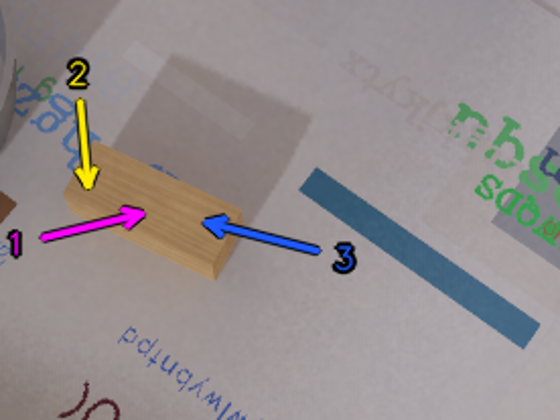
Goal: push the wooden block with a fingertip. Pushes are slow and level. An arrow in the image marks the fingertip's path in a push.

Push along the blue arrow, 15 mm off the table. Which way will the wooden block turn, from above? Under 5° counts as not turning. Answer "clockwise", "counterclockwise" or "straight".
straight
